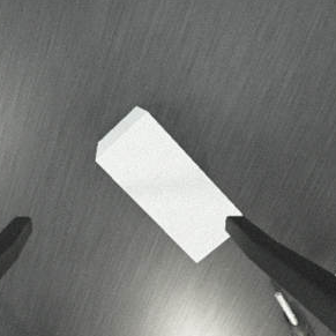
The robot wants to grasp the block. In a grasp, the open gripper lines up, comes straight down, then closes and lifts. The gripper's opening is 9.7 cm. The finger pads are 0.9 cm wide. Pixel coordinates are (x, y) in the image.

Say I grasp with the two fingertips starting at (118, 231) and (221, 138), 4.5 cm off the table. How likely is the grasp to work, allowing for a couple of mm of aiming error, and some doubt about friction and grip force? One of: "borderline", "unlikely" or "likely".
likely
